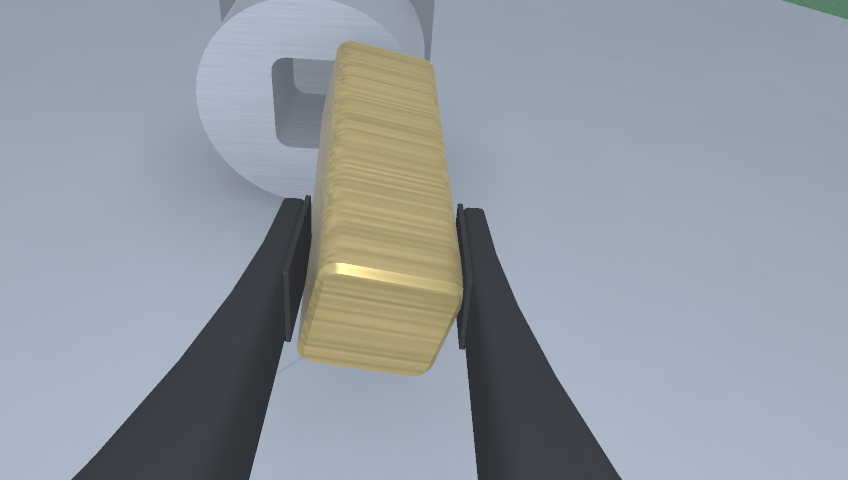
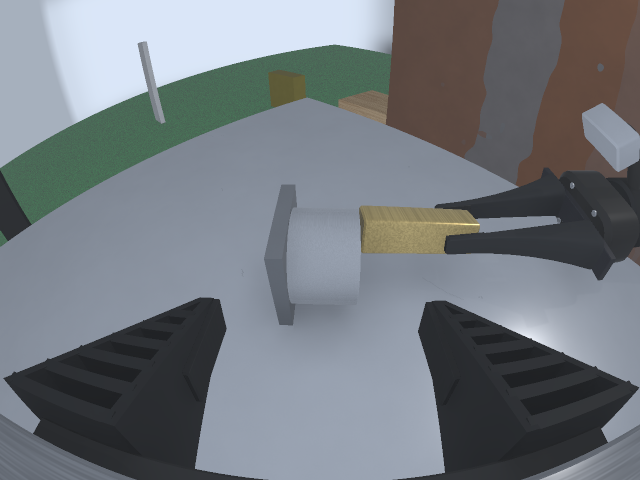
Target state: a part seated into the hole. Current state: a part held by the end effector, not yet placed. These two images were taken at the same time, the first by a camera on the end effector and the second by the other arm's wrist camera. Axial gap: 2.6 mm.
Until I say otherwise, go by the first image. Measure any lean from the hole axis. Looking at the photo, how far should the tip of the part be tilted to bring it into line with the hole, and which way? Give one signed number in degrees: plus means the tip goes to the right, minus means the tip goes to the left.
4°
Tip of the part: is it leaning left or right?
Left.
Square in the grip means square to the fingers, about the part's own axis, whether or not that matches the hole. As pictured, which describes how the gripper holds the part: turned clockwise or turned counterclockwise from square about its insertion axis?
It's held turned clockwise from square.
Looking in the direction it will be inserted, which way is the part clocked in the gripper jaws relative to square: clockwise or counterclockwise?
Clockwise
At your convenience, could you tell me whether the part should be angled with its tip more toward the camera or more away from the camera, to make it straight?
Away
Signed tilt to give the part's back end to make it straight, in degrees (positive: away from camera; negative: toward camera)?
-3°
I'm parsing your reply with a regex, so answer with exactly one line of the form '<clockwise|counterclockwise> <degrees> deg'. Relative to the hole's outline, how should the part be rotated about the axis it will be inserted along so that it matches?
counterclockwise 13 deg
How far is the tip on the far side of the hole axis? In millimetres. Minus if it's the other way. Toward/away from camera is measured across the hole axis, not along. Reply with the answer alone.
-8.9
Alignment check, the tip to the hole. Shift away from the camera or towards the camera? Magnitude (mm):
away, 8.9 mm
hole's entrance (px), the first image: x=323, y=106
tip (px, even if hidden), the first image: x=377, y=91
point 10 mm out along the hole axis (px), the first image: x=318, y=124
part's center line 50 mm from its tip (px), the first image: x=378, y=212
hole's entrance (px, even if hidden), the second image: x=356, y=251
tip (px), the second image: x=360, y=228
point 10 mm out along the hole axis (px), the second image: x=371, y=252
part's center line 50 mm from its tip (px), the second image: x=431, y=230
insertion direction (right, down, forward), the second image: [-1.00, -0.02, 0.04]
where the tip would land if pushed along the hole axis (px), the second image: x=356, y=228
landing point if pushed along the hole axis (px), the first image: x=377, y=86
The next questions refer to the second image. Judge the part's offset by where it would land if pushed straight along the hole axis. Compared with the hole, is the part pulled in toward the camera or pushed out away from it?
Pushed out
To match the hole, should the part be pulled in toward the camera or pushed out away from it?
Pulled in
